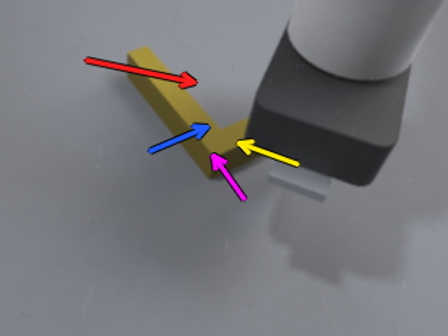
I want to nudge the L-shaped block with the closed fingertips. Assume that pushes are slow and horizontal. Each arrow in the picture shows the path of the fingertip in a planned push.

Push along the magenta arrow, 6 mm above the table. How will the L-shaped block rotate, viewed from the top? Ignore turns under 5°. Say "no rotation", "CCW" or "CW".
no rotation
